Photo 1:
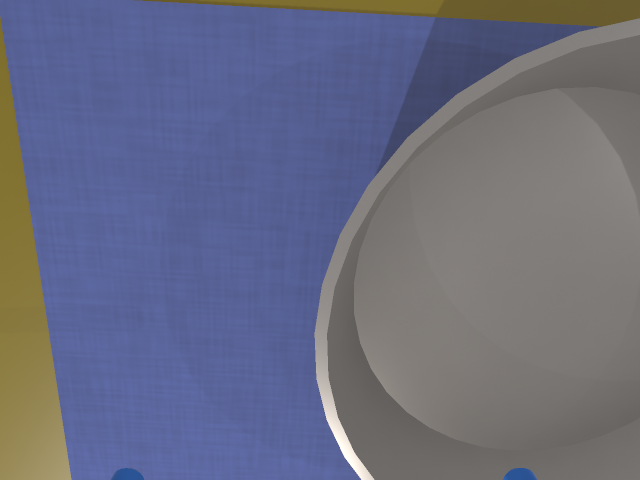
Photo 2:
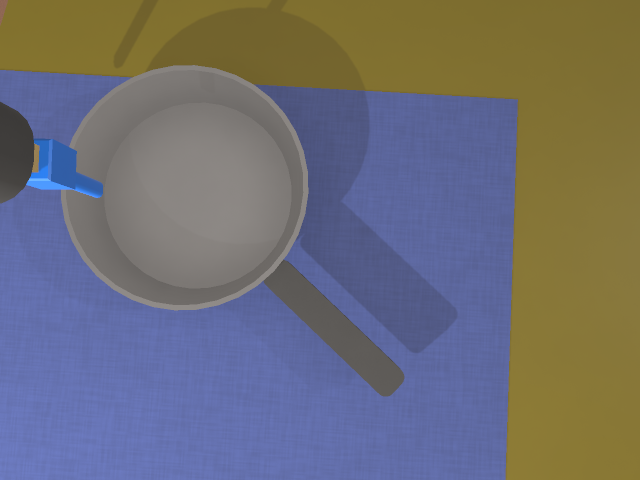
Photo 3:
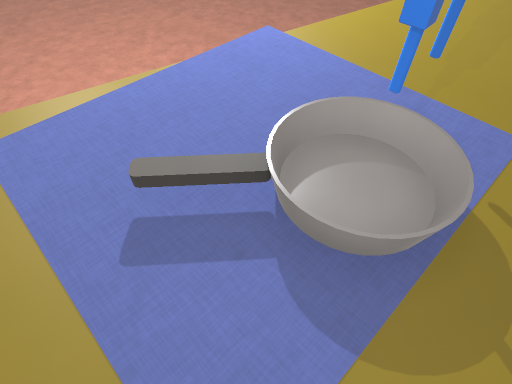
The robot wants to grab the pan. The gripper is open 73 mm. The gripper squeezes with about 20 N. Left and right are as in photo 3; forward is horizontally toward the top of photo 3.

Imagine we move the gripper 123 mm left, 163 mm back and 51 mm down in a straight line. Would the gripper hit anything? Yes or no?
Yes
